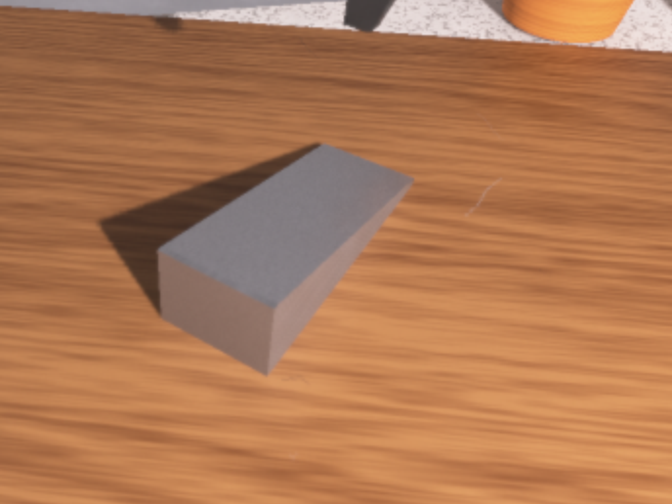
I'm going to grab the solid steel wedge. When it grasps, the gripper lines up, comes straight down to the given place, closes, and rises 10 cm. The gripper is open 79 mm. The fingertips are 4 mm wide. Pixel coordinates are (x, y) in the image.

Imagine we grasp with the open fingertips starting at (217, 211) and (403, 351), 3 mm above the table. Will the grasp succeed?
Yes
